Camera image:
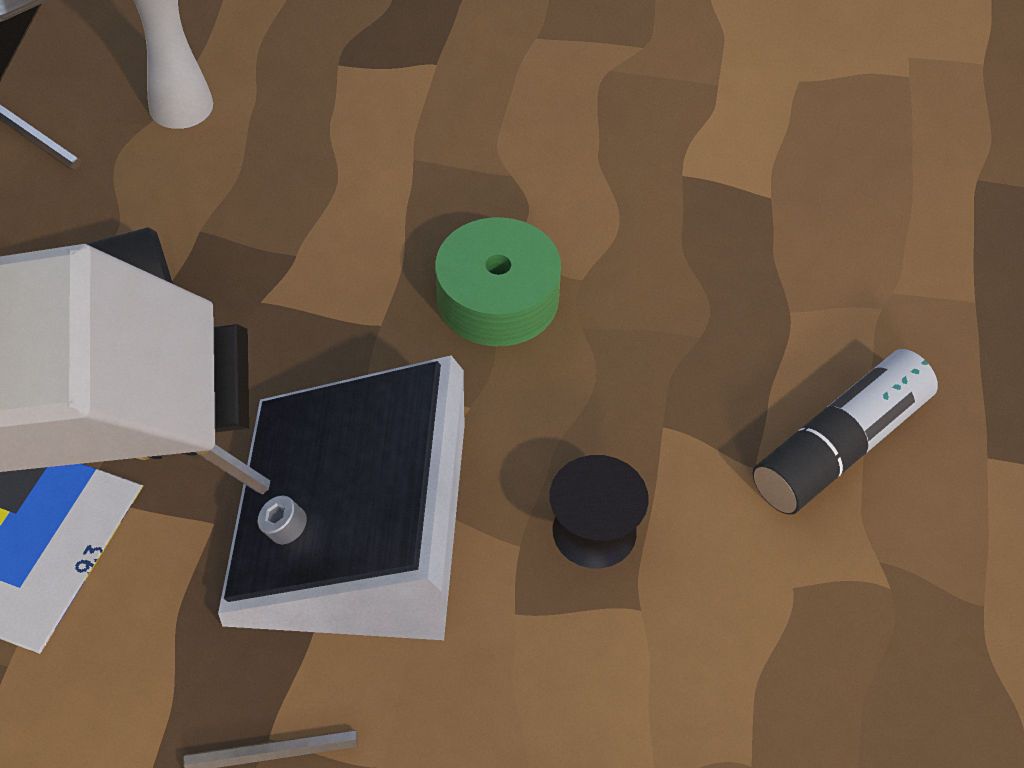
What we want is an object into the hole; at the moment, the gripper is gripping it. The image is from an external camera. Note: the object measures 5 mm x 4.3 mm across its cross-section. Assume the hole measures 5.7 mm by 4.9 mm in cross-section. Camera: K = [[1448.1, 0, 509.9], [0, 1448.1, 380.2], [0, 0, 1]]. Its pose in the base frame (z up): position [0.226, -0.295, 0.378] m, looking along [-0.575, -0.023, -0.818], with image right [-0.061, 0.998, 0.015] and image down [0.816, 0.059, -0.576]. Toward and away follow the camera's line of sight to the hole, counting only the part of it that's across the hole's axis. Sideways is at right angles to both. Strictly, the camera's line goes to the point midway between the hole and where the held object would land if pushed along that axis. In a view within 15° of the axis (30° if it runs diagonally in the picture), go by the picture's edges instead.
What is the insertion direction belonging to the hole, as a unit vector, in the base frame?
[0.00, 0.44, -0.90]

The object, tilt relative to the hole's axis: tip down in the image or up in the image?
up

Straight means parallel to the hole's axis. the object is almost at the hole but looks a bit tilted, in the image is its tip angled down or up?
its tip is angled up.

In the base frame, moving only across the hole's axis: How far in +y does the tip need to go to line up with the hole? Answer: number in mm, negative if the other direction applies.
-2

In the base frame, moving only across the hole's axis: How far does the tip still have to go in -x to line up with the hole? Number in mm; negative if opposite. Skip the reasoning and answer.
-2

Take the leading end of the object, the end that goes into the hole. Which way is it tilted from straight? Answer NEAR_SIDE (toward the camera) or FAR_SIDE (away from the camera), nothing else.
NEAR_SIDE

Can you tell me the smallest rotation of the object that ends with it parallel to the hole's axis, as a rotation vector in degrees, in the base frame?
[-10, 0, 0]

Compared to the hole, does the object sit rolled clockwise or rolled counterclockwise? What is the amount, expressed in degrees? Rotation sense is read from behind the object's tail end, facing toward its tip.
clockwise, 1 deg
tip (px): (264, 487)
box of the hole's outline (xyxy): [266, 505, 283, 522]
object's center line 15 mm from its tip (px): (226, 461)
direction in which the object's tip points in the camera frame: [0.58, 0.50, 0.65]
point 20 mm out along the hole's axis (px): (234, 478)
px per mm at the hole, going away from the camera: 2.5
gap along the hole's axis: 10 mm
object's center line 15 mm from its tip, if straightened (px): (233, 459)
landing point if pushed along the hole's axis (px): (284, 504)
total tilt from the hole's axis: 10 deg
